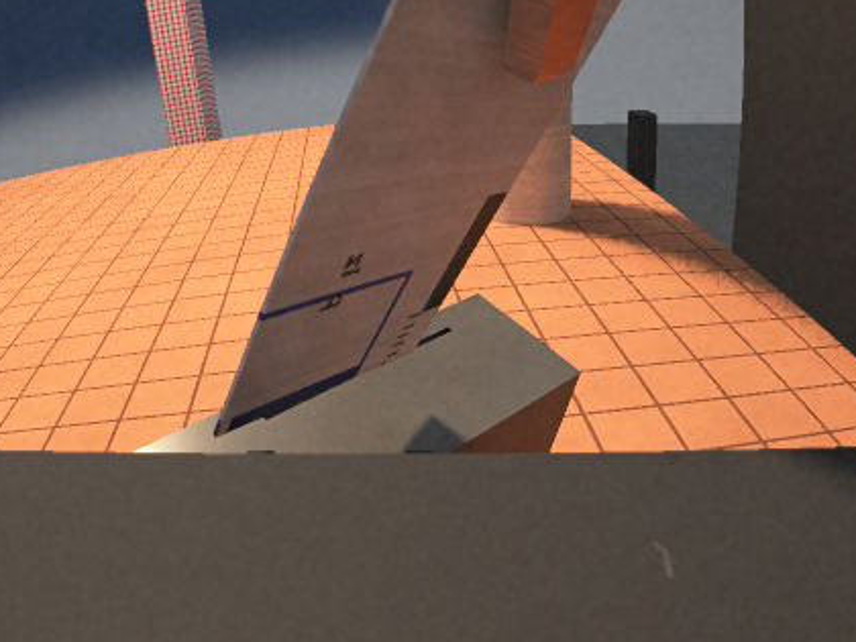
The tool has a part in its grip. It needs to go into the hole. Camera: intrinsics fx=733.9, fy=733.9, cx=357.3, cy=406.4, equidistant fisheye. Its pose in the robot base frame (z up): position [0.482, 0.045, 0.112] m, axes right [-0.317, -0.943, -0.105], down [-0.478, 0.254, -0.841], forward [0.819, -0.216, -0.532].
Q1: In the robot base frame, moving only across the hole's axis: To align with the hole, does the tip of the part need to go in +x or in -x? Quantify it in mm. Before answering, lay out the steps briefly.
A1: Move right ≈ 7.9 mm, along [-0.34, -0.92, -0.19]
Move away from the camera ≈ 23.9 mm, along [0.90, -0.38, 0.22]
x: 7.9 × -0.34 + 23.9 × 0.9 = 18.8 mm
Answer: 18.8 mm +x
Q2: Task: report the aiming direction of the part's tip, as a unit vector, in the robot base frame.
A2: [0.35, 0.37, -0.86]
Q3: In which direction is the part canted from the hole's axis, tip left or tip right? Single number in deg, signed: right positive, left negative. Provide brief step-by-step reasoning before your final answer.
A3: Tip at [324, 388]
50 mm back along its center line: [439, 168]
If it were straight, that would be at [341, 147]
The difference has a component of 99.8 px right
At about 6.69 px/mm, that's 99.8 / 6.69 = 14.9 mm
Its rear end leans asin(14.9 / 50) = 17° that way, so its tip points left
Answer: -17
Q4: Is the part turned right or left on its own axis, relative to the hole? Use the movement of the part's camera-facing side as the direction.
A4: Right
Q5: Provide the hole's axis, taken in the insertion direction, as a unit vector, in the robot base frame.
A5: [0.28, 0.10, -0.96]
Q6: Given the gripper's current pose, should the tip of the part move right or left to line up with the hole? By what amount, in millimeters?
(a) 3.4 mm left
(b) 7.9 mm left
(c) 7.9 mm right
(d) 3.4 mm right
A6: c
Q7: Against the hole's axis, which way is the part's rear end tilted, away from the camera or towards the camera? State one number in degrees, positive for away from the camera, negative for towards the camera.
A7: 1
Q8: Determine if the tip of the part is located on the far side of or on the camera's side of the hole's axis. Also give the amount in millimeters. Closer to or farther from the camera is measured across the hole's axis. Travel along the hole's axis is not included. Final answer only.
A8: 23.9 mm to the camera's side
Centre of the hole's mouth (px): [364, 369]
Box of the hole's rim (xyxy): [264, 327, 450, 419]
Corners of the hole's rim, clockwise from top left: [264, 414], [446, 327], [450, 331], [268, 419]
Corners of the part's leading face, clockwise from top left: [218, 432], [405, 352], [408, 354], [221, 436]
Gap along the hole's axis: 16.0 mm
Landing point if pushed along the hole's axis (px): [321, 444]
